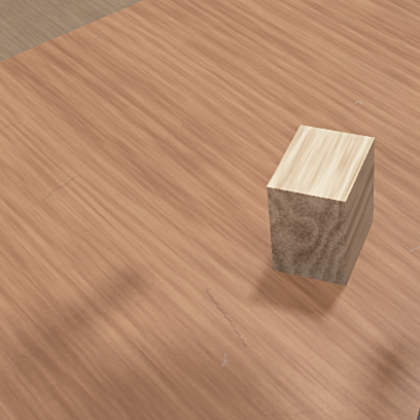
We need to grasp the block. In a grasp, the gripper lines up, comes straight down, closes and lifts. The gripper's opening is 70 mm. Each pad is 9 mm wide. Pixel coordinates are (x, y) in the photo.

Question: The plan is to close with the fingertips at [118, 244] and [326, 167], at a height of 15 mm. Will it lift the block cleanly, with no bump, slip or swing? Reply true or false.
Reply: false
